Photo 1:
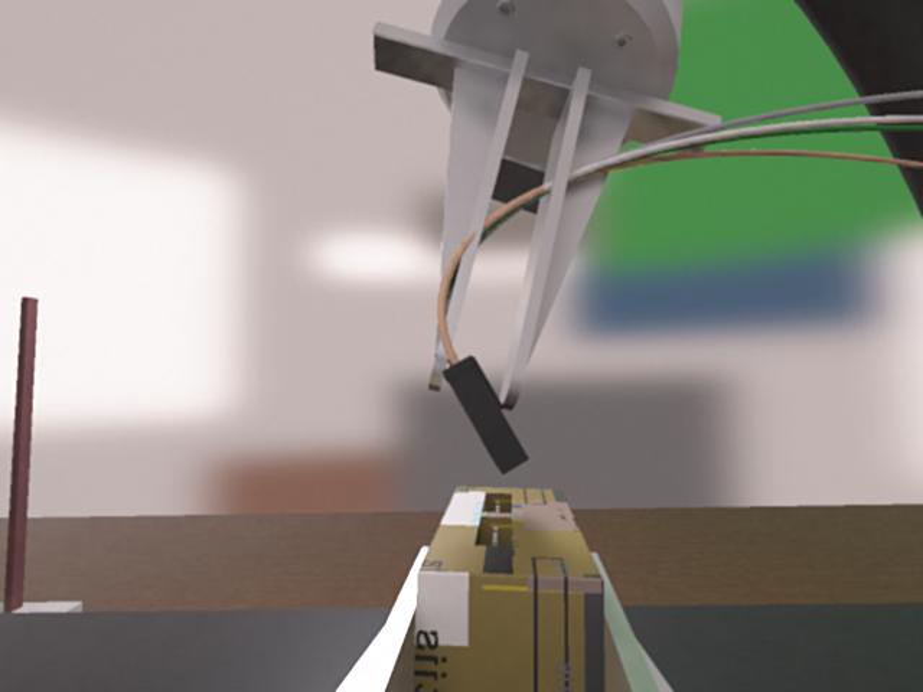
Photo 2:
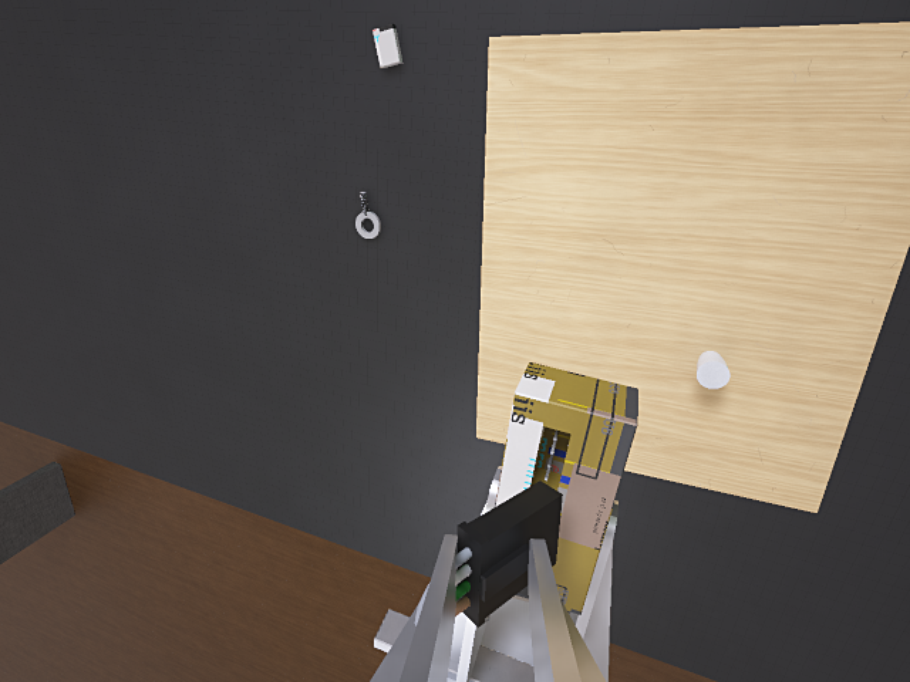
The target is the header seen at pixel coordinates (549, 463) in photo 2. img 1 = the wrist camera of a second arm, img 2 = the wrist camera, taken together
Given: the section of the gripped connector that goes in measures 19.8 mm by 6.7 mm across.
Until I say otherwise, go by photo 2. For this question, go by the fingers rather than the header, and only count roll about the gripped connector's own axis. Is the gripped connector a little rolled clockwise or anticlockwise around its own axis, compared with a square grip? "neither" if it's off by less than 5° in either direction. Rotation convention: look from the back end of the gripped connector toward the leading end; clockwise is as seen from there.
neither

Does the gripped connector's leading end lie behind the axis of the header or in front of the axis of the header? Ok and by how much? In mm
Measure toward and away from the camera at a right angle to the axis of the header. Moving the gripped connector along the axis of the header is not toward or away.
behind, 8 mm

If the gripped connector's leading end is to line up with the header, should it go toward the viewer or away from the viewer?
toward

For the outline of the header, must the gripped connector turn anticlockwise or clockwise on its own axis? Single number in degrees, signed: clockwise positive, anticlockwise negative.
+7.4

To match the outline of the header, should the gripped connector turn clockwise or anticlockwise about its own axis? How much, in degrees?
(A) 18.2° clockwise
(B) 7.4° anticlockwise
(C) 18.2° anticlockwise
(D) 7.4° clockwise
D

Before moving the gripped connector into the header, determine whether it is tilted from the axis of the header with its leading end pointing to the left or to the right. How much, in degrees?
right, 30.7°

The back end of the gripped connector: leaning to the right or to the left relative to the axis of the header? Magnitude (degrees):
left, 30.7°
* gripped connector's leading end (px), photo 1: (510, 462)
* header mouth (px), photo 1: (497, 502)
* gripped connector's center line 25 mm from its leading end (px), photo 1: (457, 369)
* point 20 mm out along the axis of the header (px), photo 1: (498, 420)
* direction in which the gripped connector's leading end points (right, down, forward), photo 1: [0.50, 0.86, -0.10]
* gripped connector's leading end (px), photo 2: (549, 521)
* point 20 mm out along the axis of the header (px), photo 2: (534, 516)
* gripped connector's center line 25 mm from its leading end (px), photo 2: (470, 575)
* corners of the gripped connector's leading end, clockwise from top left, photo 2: (541, 480), (563, 493), (556, 563), (535, 547)
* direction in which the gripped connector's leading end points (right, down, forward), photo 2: [0.75, -0.20, 0.63]
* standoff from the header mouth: 11 mm
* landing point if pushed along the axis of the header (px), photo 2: (556, 492)
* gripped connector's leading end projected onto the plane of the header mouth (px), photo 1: (510, 511)
